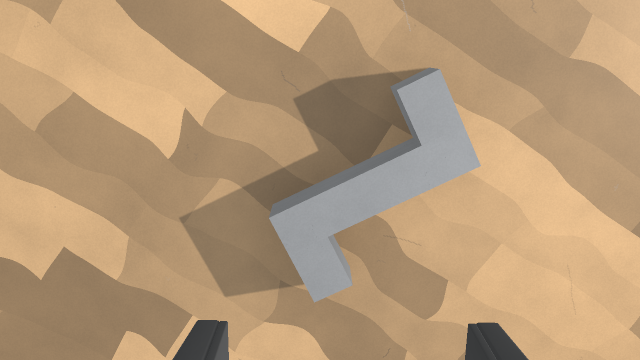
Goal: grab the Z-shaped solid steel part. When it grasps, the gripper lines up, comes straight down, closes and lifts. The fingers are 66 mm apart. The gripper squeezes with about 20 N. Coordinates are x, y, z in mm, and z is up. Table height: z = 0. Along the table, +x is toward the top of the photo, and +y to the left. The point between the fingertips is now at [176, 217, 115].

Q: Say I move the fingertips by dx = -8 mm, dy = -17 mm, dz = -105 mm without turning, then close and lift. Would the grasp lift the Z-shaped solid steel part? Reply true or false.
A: false
